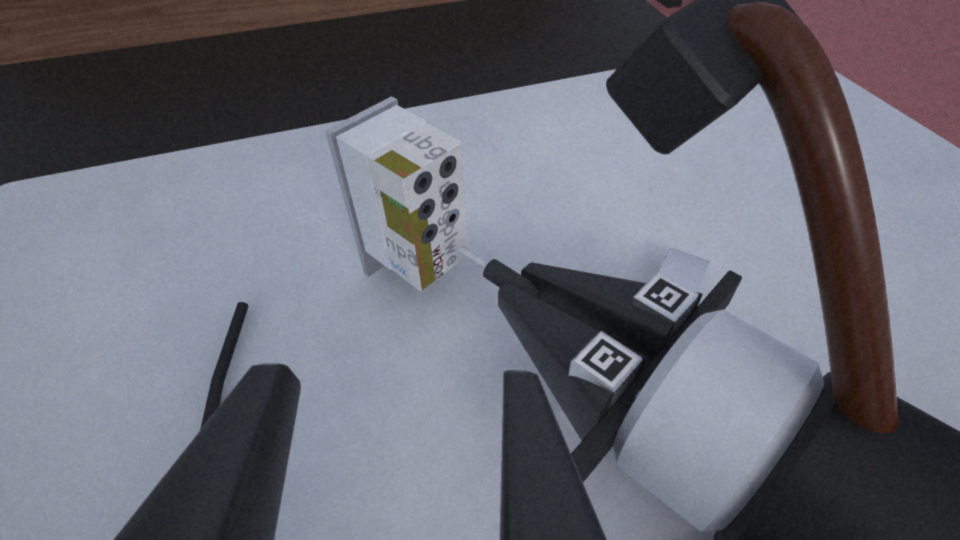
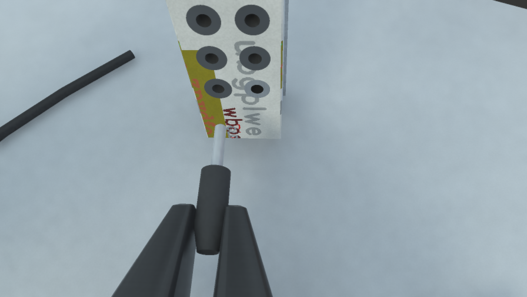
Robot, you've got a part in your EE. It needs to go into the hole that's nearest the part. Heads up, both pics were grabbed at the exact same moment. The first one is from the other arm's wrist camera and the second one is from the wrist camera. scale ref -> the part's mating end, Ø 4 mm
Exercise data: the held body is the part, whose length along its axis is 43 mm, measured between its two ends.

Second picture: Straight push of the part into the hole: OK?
No. Move the part 0.003 m left. Then slide it straight in.

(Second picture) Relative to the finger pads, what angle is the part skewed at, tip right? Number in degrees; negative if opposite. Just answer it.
-2
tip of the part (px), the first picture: [460, 248]
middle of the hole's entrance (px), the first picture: [429, 233]
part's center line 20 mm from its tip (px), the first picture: [493, 270]
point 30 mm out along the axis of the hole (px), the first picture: [476, 265]
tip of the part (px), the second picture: [220, 126]
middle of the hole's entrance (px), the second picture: [218, 88]
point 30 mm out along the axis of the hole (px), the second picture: [207, 156]
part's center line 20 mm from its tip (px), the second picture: [215, 177]
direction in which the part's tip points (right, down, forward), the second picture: [0.02, -0.85, 0.52]
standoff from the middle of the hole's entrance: 0.017 m
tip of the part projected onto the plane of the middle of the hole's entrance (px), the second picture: [225, 89]
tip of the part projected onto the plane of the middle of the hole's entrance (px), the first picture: [434, 231]
